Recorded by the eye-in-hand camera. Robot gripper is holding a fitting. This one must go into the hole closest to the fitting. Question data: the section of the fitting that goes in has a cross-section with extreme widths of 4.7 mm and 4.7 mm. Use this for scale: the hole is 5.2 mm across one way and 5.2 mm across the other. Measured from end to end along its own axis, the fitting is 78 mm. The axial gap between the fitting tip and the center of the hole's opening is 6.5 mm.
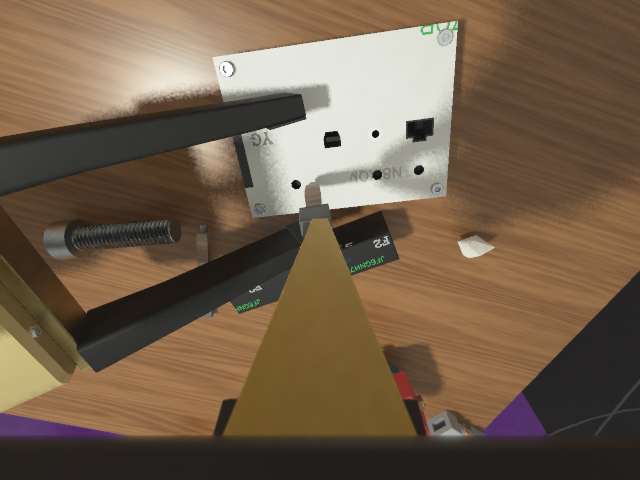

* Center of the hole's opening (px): [296, 184]
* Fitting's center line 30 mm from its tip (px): [314, 207]
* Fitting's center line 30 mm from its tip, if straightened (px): [310, 208]
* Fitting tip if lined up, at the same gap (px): [295, 188]
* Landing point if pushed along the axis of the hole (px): [313, 182]
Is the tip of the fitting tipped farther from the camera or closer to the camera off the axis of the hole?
Farther
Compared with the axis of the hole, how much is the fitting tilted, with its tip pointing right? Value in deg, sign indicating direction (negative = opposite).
-3
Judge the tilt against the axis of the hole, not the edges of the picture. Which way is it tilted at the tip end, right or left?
left
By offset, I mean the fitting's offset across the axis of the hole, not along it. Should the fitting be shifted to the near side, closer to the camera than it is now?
No
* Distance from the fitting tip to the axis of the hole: 9 mm
